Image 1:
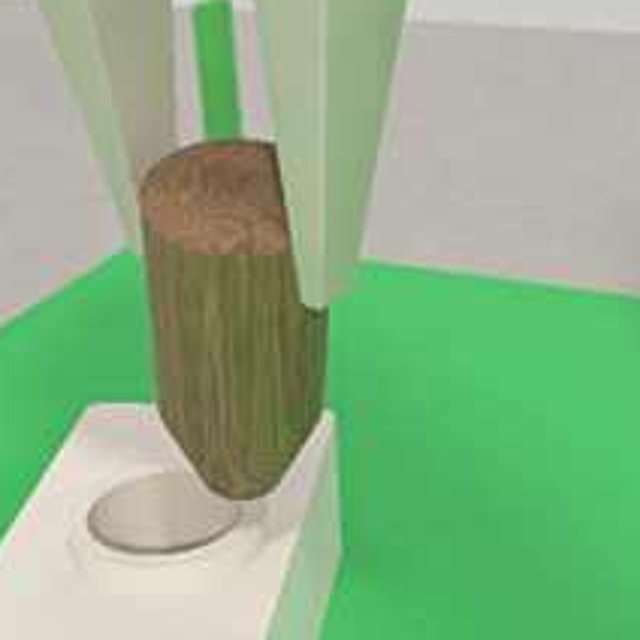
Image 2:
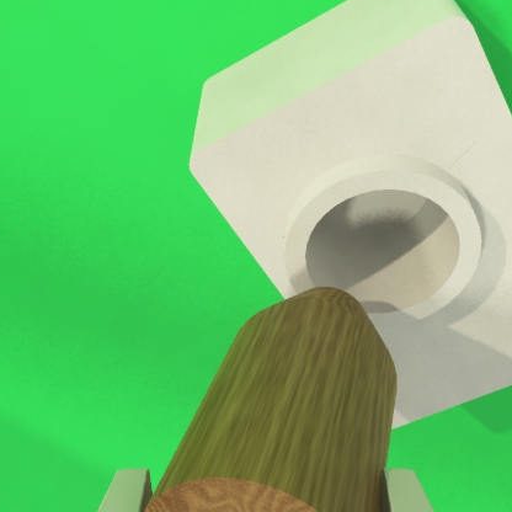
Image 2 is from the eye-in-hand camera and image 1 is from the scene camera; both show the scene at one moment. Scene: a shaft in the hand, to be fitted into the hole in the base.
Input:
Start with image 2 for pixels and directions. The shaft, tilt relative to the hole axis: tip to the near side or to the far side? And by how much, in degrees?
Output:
12 degrees to the far side
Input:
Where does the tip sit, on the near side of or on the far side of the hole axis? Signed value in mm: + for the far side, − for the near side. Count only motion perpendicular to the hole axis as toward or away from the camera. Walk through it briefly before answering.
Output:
Image 2: tip at (328, 321), hole at (382, 255)
Image 1: tip at (241, 469), hole at (165, 511)
Let g be the gap along the axis, d the offset away from image 2's camera, and s the offset to the right in image 2
s ≈ -12.9 mm
In image 2 it looks 10.9 mm out along the axis: 0.61 g + 0.79 d + 0.06 s = 10.9
In image 1 it looks 6.0 mm out along the axis: 0.86 g + 0.4 d + 0.32 s = 6.0
Solving: g = 7.7 mm, d = 8.9 mm
=> 8.9
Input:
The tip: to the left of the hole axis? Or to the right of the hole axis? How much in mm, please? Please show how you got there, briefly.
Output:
Tip at (328, 321), hole at (382, 255)
Gap along the axis ≈ 7.6 mm
Pushed straight in, it lands at (325, 297)
Its miss has a component of 62.6 px left
Scale that way ≈ 4.85 px/mm
Offset = 62.6 / 4.85 = 12.9 mm
=> 12.9 mm left
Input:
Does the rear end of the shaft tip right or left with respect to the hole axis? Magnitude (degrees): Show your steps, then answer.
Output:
Tip at (328, 321)
30 mm back along its center line: (297, 416)
If it were straight, that would be at (341, 442)
The difference has a component of 37.6 px left
At about 5.98 px/mm, that's 37.6 / 5.98 = 6.3 mm
Its rear end leans asin(6.3 / 30) = 12° that way, so its tip points right
=> 12 degrees left
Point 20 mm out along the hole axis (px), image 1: (152, 419)
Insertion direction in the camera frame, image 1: [0.05, 0.79, 0.61]
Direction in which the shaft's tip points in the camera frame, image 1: [-0.04, 0.59, 0.80]
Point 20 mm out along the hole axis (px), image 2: (397, 321)
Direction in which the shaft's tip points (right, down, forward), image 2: [0.25, -0.39, 0.89]
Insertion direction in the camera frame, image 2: [0.00, -0.55, 0.83]
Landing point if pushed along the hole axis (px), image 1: (245, 503)
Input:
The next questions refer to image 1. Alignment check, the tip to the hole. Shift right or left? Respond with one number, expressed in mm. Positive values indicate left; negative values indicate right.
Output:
15.7
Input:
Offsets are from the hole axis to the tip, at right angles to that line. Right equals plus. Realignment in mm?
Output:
-15.7 mm
